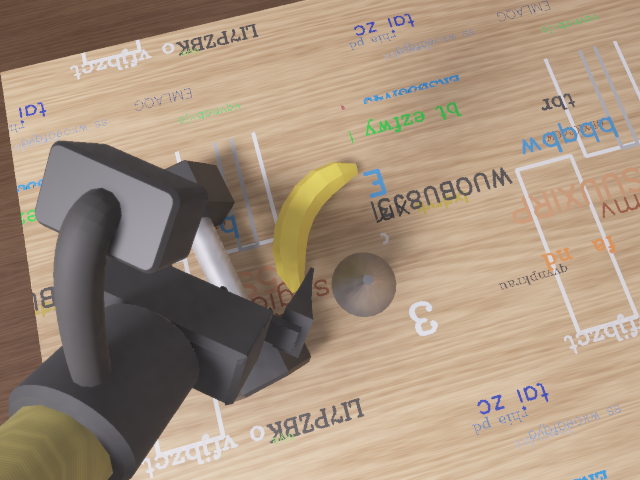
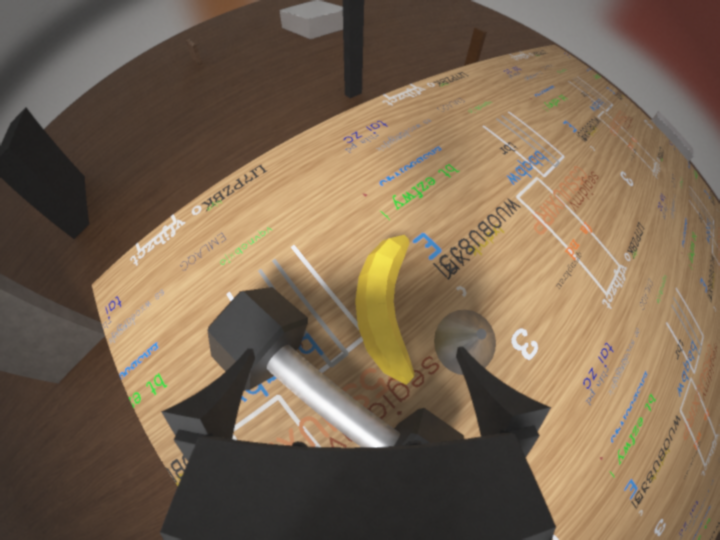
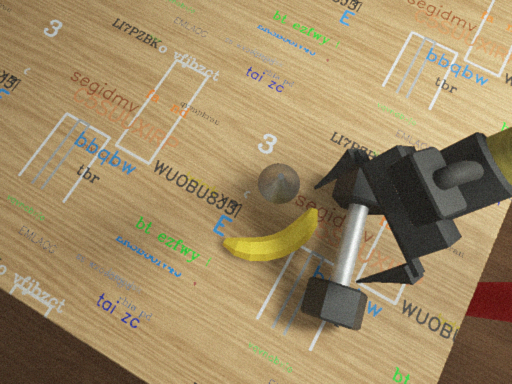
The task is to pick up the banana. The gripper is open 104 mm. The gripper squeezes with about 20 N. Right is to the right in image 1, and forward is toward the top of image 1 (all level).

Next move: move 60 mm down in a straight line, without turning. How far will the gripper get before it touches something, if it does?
About 51 mm
